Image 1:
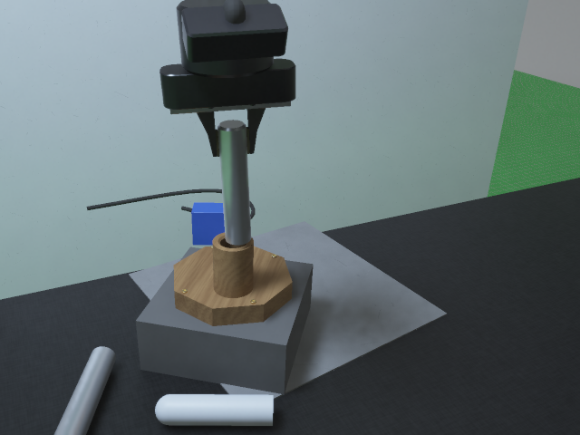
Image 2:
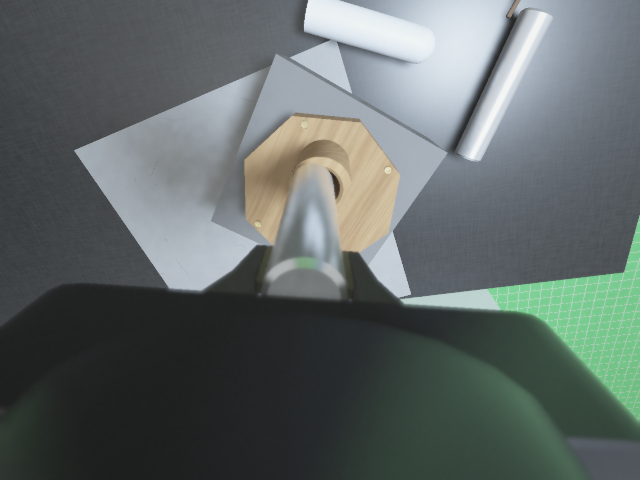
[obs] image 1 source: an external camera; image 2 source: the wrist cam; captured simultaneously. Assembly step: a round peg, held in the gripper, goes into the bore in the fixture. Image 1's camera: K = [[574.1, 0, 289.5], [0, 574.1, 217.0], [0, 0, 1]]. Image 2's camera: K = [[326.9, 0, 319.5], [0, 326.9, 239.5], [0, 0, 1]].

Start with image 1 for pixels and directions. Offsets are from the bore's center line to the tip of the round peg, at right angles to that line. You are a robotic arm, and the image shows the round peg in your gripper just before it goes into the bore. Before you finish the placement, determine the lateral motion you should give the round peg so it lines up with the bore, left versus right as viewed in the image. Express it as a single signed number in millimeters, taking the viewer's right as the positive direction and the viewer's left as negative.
-5.1 mm

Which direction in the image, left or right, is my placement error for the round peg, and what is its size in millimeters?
Right, 5.1 mm

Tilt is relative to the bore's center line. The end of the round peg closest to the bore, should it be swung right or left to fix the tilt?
It should be swung left.

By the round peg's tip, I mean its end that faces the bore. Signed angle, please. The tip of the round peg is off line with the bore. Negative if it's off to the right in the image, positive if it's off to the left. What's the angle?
-3°

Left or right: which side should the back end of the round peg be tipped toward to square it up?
Right

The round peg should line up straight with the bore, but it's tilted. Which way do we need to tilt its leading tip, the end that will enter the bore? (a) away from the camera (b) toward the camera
b

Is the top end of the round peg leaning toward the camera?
Yes

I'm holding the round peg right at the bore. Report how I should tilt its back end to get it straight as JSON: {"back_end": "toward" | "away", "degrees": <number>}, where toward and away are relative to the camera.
{"back_end": "away", "degrees": 2}

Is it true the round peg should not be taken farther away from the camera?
No

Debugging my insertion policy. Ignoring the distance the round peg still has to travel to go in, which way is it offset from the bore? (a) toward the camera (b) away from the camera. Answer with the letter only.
a
